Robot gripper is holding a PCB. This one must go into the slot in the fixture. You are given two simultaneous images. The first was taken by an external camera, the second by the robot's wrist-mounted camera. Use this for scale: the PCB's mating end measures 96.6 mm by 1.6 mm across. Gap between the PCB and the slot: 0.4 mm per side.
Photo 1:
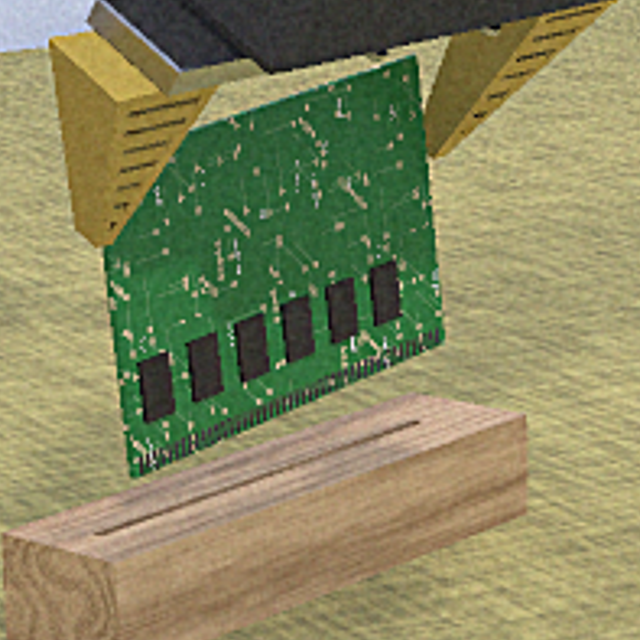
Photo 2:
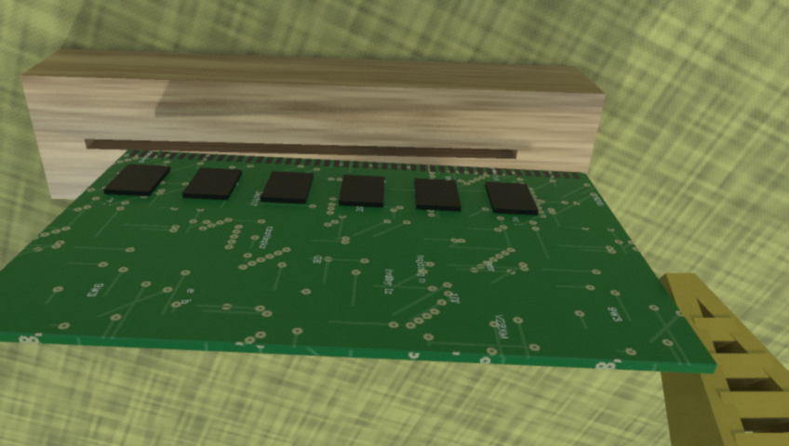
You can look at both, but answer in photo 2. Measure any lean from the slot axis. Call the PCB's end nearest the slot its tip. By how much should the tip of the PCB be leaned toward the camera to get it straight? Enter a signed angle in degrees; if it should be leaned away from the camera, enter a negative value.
2°
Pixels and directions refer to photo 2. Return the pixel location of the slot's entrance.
[306, 149]
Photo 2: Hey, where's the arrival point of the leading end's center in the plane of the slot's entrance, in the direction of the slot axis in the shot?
[356, 143]
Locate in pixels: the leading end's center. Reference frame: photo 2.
[357, 164]
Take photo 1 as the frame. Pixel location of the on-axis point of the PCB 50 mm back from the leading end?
[268, 162]
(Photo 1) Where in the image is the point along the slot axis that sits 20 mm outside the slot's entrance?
[263, 376]
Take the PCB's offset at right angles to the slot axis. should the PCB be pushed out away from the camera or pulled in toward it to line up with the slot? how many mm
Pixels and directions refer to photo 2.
pushed out away from the camera, 2.2 mm
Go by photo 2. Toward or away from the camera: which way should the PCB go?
Away from the camera
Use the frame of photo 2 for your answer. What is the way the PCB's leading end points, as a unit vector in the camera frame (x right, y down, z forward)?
[0.01, -0.47, 0.88]
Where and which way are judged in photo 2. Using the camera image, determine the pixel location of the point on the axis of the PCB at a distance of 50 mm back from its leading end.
[339, 299]
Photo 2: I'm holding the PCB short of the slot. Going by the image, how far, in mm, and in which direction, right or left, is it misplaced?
11.3 mm, right
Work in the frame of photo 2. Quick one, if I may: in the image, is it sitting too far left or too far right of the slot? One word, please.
right
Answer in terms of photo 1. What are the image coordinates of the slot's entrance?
[266, 475]
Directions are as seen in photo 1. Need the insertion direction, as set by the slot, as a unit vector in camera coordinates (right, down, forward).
[0.06, 0.98, 0.18]
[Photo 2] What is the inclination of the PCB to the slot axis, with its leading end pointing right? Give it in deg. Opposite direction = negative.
4
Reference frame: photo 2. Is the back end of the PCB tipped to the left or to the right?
left
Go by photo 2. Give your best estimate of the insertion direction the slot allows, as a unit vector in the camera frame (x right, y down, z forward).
[-0.06, -0.51, 0.86]
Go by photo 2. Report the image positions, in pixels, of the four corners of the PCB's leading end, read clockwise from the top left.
[140, 149], [573, 171], [571, 178], [141, 156]
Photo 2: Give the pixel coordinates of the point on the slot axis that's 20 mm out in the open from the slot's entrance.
[301, 189]
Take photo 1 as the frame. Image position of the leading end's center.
[295, 407]
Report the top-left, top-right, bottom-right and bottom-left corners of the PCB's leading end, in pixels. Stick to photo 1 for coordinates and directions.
[138, 474], [432, 345], [438, 346], [144, 476]
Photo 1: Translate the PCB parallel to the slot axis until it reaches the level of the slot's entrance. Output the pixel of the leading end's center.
[296, 460]
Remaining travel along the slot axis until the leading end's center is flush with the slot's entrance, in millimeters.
10.9 mm
